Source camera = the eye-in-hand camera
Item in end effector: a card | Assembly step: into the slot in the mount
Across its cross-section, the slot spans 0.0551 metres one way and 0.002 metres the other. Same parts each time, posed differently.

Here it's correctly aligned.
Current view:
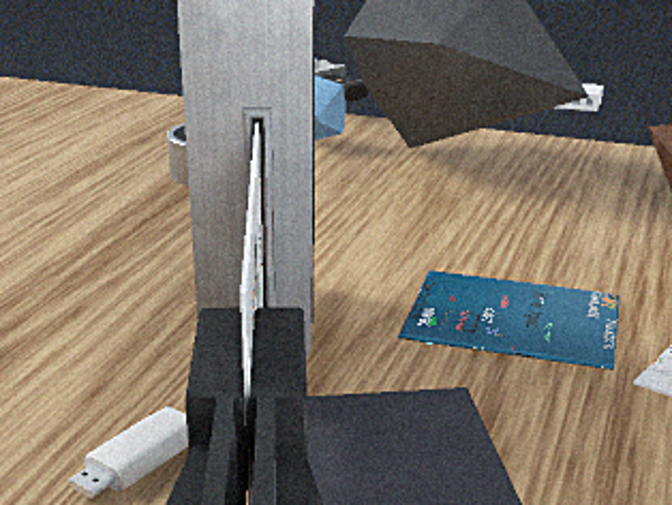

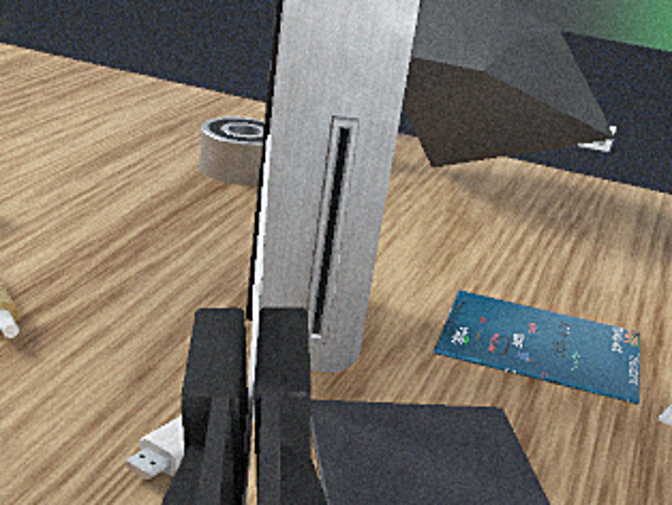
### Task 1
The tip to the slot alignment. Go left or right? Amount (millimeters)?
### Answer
Right, 16 mm
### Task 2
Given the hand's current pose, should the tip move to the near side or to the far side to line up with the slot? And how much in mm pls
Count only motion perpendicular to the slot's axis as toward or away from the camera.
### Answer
Far side, 1 mm
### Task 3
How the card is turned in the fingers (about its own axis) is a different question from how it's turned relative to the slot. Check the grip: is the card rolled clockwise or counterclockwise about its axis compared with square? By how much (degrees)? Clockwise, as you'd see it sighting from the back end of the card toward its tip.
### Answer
Clockwise, 4.5°
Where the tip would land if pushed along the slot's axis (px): [263, 236]
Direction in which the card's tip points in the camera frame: [0.00, -0.47, 0.88]

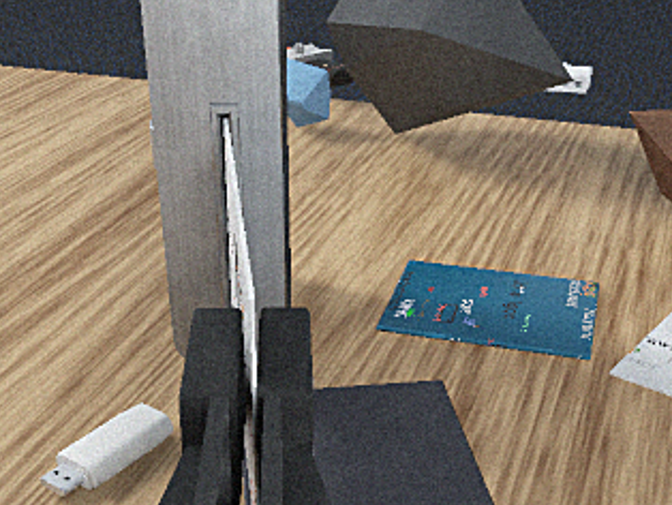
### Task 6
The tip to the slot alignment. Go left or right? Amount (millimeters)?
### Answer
0 mm
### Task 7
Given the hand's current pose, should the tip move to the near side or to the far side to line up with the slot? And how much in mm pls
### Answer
0 mm
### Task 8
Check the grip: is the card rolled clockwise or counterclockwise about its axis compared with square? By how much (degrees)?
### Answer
0.0°
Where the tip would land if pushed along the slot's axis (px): [230, 227]
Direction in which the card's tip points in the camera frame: [-0.10, -0.53, 0.84]

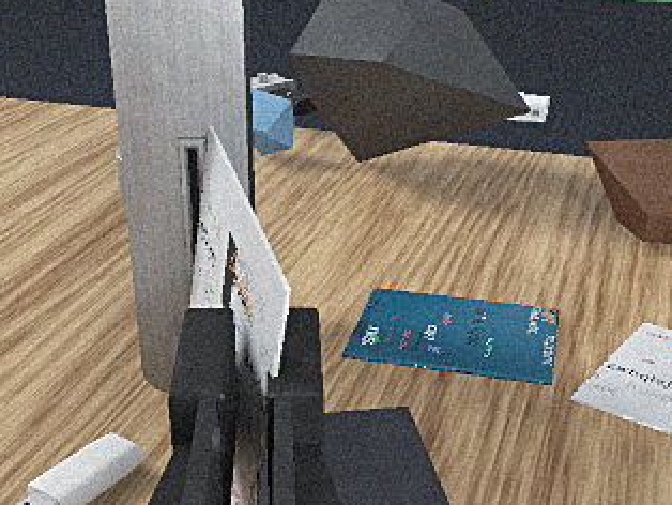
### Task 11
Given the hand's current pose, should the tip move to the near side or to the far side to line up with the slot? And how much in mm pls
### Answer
Far side, 6 mm
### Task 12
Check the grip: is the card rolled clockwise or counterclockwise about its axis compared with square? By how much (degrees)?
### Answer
Clockwise, 8.9°
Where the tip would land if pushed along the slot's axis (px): [198, 235]
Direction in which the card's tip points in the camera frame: [-0.21, -0.50, 0.84]
